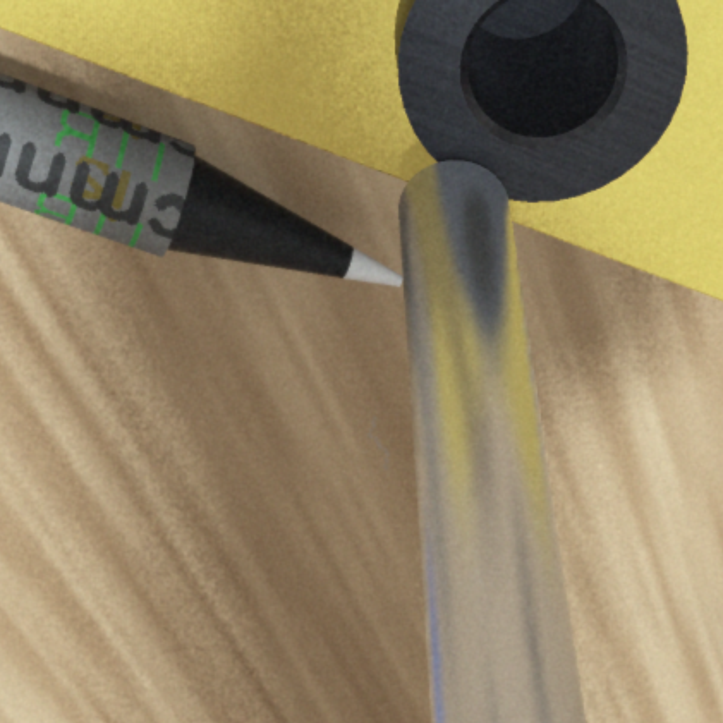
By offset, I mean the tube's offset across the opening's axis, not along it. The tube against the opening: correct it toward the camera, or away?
toward the camera
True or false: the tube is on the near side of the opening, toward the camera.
False
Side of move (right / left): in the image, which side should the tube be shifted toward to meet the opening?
Right
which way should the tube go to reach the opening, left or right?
right
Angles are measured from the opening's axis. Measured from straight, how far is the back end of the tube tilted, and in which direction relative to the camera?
2°, away from the camera
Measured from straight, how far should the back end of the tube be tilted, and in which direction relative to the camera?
2°, toward the camera
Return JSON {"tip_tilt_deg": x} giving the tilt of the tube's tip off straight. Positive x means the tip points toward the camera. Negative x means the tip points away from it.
{"tip_tilt_deg": 2}
